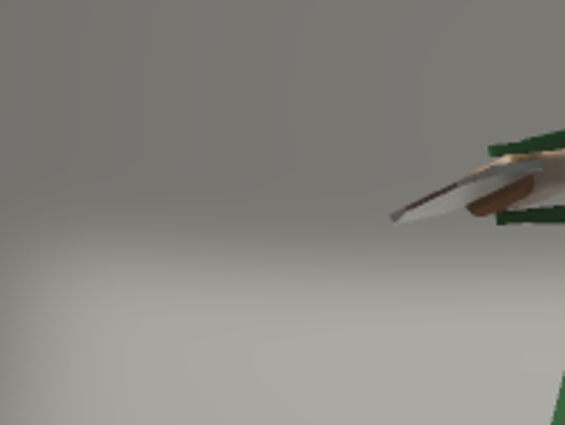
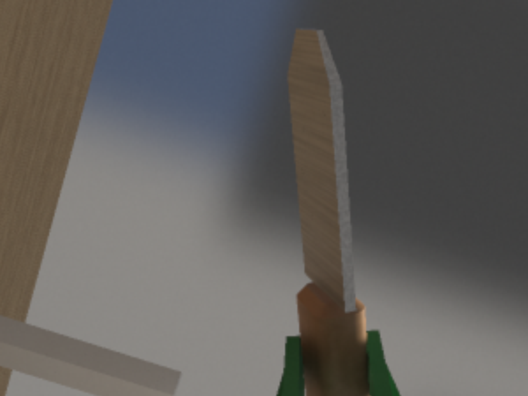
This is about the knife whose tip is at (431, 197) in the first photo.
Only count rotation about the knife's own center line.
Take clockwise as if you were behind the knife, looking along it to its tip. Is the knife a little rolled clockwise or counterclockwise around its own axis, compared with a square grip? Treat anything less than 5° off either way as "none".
Clockwise
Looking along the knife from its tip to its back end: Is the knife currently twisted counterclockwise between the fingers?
Yes
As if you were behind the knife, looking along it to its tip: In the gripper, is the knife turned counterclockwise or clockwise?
Clockwise
